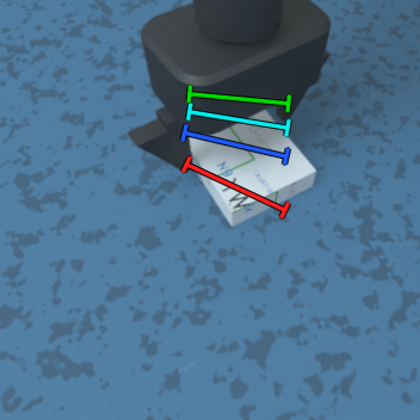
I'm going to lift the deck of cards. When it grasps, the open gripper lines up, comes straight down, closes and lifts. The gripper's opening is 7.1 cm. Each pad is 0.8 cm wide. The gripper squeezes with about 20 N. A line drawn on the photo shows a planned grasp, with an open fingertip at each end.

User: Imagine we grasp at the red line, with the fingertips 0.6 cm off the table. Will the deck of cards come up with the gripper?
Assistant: No
